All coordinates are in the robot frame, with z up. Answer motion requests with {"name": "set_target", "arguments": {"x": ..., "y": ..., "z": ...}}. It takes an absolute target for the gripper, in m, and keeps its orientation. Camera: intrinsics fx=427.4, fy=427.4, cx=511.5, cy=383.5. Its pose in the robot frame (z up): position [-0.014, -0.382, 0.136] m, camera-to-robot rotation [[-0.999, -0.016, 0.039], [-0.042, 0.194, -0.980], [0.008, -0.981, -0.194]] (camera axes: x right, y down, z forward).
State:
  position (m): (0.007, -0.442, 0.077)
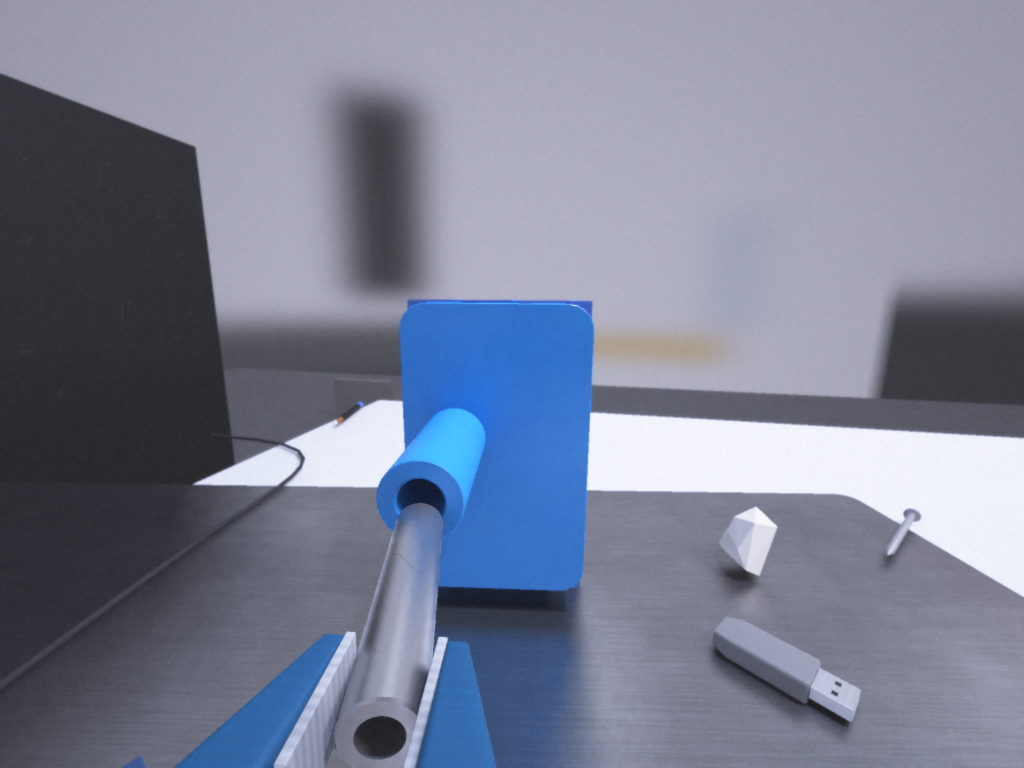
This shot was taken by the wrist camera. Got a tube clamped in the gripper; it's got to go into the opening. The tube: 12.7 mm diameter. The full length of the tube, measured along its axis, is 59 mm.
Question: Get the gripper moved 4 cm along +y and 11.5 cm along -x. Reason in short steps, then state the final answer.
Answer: Now at (0.007, -0.442, 0.077)
Move by (-0.115, 0.040, 0.000)
x: 0.007 - 0.115 = -0.108
y: -0.442 + 0.040 = -0.402
z: 0.077 + 0.000 = 0.077
=> {"name": "set_target", "arguments": {"x": -0.108, "y": -0.402, "z": 0.077}}
